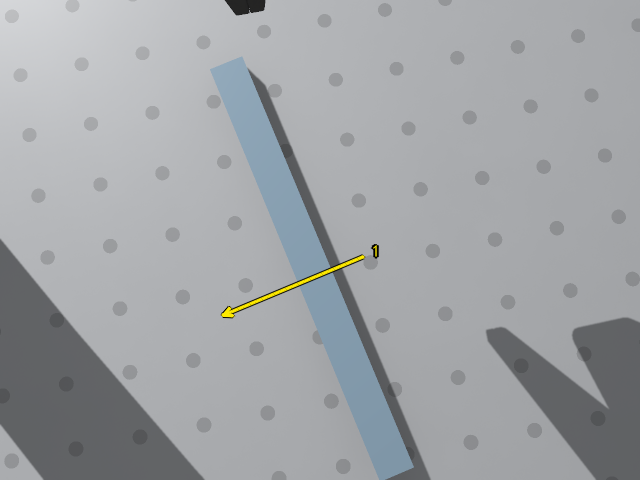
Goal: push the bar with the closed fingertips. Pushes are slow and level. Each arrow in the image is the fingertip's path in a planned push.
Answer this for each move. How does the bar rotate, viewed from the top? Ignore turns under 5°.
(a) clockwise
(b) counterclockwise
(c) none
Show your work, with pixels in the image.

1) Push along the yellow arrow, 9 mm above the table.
Center of mass: (309, 263)
Path: (362, 256) to (223, 315)
Looking along the push, its line passes 8 mm left of the center of mass.
Pushing on the left turns it clockwise.
Answer: a
